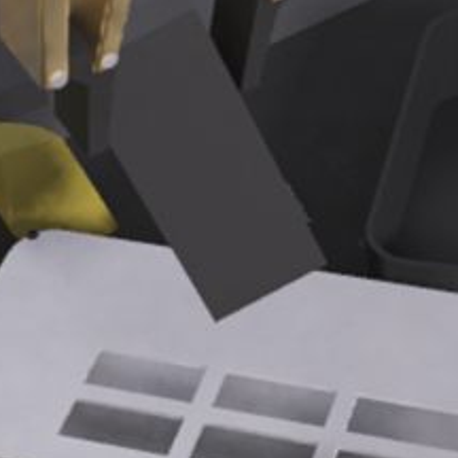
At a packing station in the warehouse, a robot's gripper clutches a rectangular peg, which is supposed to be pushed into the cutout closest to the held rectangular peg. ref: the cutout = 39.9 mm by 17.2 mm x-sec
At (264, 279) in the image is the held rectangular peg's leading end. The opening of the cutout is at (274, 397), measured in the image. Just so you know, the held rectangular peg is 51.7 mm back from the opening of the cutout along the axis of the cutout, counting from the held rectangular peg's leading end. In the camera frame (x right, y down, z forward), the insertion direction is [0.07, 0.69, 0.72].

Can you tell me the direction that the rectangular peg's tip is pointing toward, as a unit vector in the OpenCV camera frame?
[0.38, 0.69, 0.62]
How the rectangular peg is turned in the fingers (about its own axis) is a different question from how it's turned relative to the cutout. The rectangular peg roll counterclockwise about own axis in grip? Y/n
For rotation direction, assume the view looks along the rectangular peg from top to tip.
no
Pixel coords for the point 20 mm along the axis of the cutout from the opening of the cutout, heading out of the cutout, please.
(269, 357)
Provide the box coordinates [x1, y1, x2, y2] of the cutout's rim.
[209, 369, 338, 427]
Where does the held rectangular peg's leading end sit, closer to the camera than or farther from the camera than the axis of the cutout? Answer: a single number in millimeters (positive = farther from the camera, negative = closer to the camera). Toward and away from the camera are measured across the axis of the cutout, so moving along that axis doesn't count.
3.8
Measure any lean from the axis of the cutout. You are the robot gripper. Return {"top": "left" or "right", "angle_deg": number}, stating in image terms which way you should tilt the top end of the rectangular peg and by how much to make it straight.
{"top": "right", "angle_deg": 18}
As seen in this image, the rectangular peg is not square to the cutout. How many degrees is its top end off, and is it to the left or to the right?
18 degrees, to the left
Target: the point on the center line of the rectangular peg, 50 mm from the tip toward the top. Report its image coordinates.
(198, 159)
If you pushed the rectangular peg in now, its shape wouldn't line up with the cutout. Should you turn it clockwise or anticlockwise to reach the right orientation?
Turn it clockwise.
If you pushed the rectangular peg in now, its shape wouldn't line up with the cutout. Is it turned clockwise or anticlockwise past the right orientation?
It's turned anticlockwise past it.
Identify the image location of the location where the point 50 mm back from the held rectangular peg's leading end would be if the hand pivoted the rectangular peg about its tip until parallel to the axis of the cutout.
(249, 157)
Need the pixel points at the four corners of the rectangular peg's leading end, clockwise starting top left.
(203, 294), (312, 236), (327, 264), (215, 323)
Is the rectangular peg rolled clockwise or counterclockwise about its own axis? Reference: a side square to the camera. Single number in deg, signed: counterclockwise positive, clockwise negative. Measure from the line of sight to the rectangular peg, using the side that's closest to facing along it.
-2
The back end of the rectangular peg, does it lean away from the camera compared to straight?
Yes
